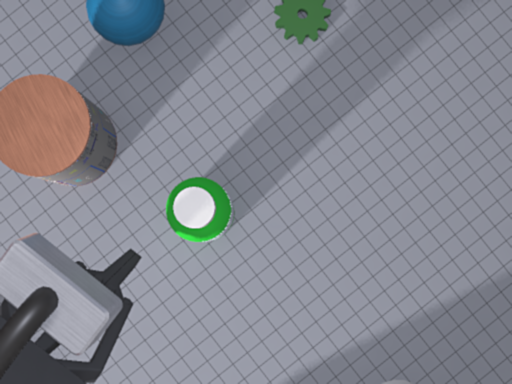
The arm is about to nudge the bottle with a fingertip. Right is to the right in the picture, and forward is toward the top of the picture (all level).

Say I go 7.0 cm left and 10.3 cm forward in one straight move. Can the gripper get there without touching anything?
No
